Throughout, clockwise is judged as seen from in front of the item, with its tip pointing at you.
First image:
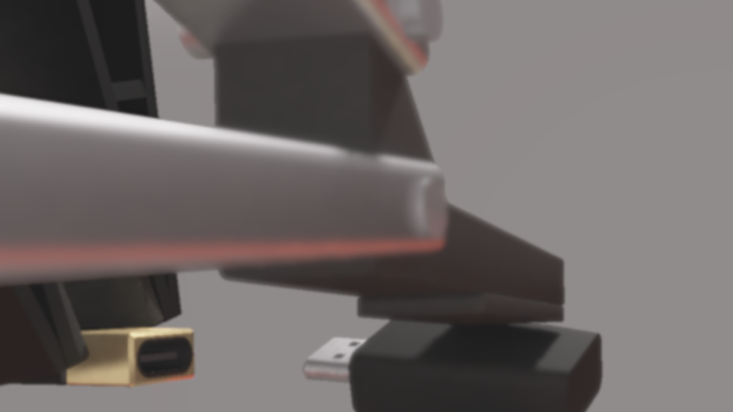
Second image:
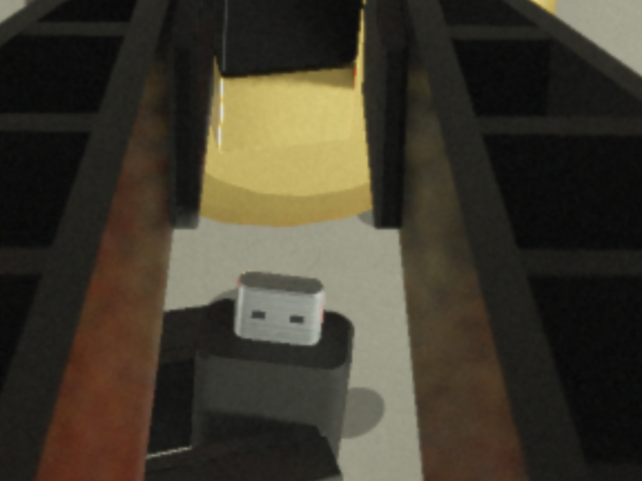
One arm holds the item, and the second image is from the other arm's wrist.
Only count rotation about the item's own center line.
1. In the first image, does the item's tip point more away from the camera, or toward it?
away
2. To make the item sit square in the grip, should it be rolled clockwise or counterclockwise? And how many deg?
counterclockwise, 22.8°
